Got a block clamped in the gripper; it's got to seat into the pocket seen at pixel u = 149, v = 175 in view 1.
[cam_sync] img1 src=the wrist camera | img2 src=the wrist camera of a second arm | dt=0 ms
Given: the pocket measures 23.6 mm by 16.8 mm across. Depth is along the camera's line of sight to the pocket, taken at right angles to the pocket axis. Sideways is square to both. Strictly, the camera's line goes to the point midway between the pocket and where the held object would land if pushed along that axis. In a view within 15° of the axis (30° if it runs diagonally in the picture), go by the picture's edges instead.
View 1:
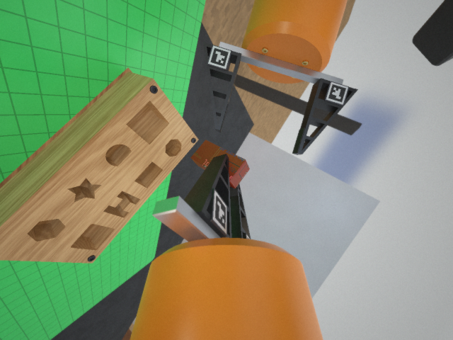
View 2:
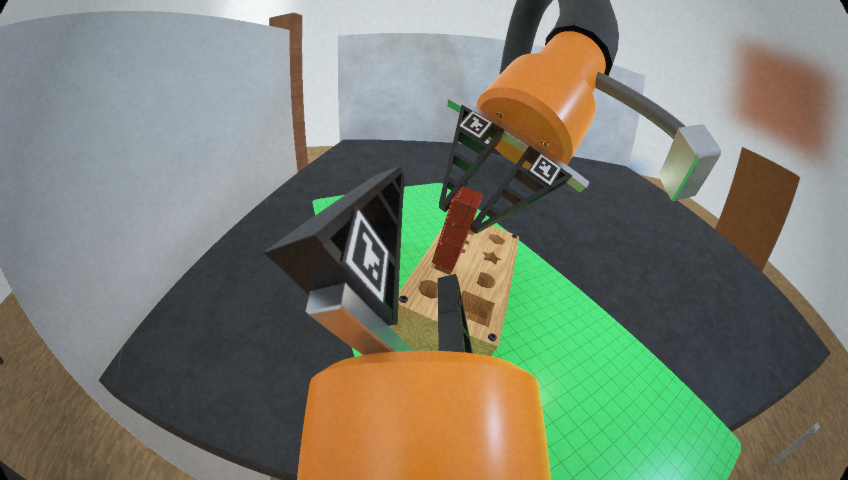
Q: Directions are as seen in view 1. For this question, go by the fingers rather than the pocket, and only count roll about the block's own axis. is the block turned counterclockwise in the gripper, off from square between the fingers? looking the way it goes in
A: yes
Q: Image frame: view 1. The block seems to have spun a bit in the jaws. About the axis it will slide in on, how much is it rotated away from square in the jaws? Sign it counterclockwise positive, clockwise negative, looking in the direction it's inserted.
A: 8°
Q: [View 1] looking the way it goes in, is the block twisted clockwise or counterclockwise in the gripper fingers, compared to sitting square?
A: counterclockwise
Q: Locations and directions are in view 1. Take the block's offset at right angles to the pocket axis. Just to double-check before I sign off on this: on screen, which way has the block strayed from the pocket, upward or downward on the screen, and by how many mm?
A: Upward, 44.4 mm
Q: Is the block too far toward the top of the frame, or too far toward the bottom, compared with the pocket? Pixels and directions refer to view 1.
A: Too far toward the top
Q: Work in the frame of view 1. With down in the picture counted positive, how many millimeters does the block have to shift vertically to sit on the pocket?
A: 44.4 mm
